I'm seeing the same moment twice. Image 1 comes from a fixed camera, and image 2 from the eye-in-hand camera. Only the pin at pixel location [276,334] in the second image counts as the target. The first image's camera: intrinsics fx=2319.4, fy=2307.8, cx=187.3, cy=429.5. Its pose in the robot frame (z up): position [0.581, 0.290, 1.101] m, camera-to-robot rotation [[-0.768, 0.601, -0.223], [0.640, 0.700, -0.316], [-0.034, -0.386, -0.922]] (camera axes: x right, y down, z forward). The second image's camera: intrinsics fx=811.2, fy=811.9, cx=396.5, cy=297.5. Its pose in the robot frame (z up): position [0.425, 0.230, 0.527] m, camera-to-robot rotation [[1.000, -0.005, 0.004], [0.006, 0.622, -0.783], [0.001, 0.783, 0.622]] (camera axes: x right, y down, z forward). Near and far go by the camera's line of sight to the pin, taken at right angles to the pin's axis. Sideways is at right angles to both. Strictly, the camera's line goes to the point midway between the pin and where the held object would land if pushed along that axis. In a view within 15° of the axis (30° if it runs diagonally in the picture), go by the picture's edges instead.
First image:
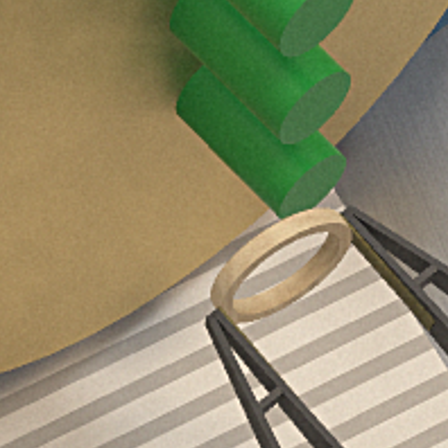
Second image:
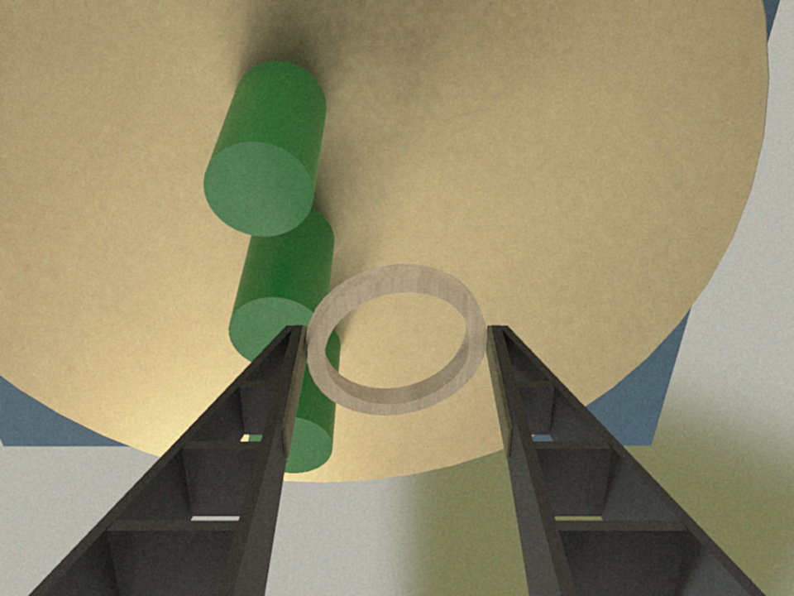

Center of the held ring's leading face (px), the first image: [275, 258]
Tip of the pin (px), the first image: [315, 108]
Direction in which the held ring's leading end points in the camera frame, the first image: [-0.52, -0.78, 0.34]
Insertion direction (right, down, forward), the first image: [-0.64, -0.70, 0.31]
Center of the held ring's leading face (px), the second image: [395, 335]
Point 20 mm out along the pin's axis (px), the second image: [265, 398]
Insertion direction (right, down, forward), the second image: [0.00, -0.62, 0.78]
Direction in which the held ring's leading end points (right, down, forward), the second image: [-0.15, -0.61, 0.78]
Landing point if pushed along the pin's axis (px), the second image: [395, 282]
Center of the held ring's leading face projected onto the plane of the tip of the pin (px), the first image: [226, 208]
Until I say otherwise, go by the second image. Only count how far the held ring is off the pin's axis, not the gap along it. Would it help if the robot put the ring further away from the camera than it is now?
Yes
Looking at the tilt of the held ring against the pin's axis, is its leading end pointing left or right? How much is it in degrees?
9 degrees left
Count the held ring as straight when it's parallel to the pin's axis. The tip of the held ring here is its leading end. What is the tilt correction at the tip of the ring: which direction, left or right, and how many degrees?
Right, 9°
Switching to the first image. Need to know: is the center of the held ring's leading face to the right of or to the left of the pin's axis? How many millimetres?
30.2 mm left
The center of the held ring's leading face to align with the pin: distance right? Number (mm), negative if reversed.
30.2
